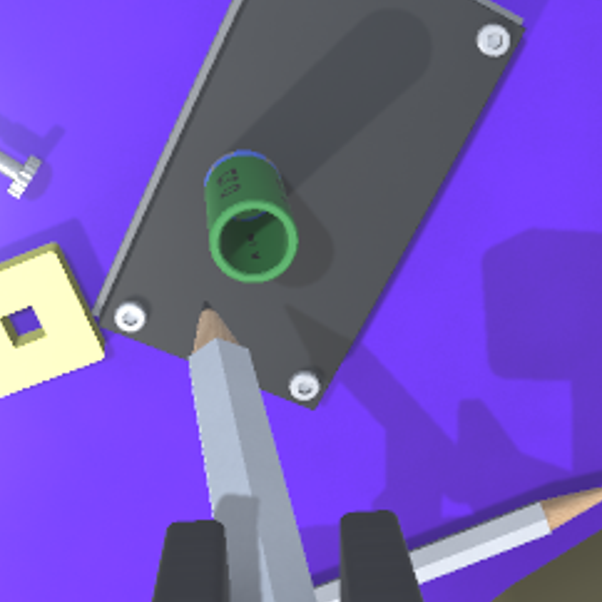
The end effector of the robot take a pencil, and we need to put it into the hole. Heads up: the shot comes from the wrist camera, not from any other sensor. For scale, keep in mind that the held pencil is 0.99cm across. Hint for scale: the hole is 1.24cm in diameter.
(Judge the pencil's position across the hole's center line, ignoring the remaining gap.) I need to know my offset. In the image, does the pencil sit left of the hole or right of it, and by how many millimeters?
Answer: Left of it, 10 mm

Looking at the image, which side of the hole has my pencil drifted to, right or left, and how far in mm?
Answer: Left, 10 mm

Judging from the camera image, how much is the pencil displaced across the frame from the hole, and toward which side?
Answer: 10 mm toward the left

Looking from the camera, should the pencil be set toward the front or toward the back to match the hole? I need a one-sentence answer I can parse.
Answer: It should be set toward the front.

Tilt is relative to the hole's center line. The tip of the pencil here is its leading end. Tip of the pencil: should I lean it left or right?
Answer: Right.
